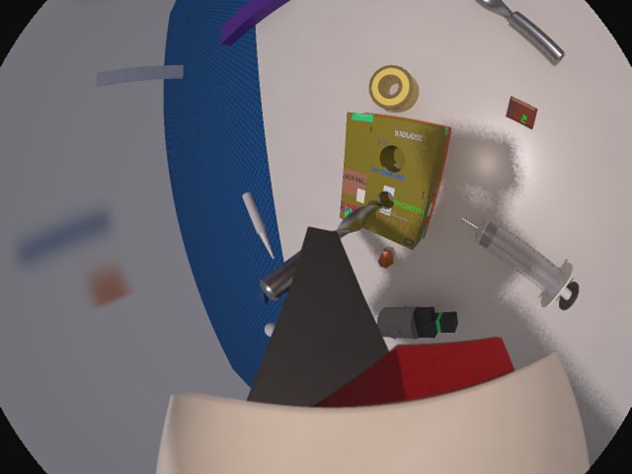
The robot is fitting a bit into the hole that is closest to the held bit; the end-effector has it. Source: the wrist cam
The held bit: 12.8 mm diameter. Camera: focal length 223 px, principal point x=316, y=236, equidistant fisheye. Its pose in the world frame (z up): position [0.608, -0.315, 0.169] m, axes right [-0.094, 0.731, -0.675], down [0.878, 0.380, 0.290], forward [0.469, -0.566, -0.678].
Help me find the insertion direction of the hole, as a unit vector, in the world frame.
[-0.10, 0.00, -1.00]
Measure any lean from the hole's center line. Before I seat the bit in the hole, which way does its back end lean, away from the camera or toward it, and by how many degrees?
Away from the camera, by 9 degrees.
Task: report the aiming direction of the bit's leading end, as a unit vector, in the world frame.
[-0.30, 0.03, -0.95]
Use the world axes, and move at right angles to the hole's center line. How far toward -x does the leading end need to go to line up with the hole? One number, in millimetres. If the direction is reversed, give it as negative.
+5
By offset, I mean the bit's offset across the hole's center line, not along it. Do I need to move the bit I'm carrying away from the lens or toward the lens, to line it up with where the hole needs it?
I need to move it toward the lens.
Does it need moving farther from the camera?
No.
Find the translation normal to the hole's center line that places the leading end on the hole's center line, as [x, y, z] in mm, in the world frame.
[-4.5, 5.8, 0.5]
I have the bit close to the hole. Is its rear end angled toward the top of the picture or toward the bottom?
Bottom
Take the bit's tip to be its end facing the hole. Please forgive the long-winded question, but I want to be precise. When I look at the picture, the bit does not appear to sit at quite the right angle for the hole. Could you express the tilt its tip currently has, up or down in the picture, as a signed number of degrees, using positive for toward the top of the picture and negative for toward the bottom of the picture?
+7°
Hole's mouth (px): x=385, y=200
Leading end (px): x=375, y=204
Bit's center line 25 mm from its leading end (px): x=353, y=222
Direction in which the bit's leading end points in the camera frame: [0.70, -0.52, 0.49]
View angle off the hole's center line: 31°
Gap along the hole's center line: 4 mm
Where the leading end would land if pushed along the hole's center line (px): x=377, y=203
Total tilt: 12°
